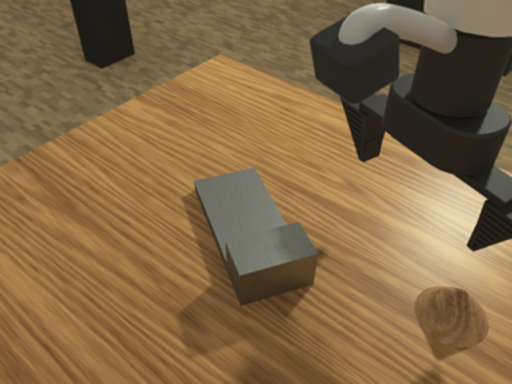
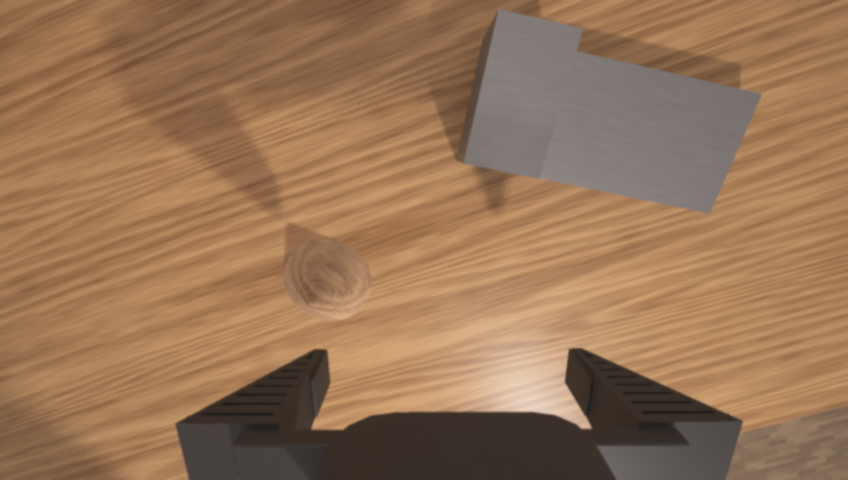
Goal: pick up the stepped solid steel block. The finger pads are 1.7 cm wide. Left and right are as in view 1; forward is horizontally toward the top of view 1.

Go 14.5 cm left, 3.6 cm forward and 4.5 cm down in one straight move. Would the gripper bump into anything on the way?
Yes
